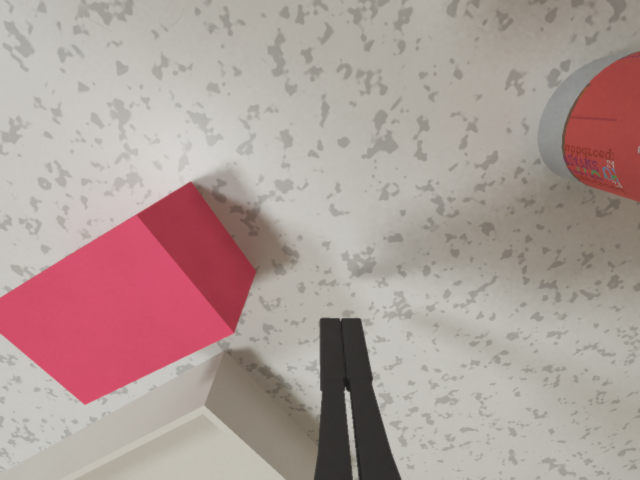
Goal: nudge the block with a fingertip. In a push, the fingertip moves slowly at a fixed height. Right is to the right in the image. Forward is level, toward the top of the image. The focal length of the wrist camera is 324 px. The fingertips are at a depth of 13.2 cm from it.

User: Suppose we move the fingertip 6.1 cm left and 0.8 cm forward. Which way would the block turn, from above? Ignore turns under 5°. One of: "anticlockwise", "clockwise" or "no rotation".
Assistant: no rotation

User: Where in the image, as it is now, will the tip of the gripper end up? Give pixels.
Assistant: (186, 308)
